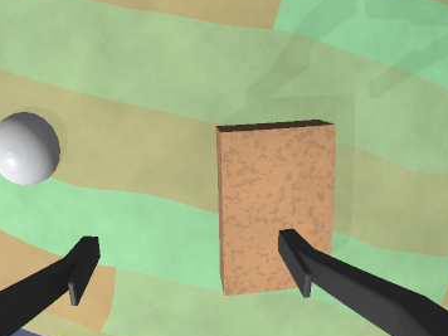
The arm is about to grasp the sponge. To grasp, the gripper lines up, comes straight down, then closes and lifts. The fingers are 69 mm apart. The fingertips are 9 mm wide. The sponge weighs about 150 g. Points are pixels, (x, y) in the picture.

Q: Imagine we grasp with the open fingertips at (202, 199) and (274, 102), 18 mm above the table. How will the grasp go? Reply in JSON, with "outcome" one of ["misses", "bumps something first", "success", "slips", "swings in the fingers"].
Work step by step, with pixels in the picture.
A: Way in: clear.
The fingers overlap it by 10 mm from their tips.
They meet a corner or a slope.
That's too steep for friction to hold.
Answer: {"outcome": "slips"}
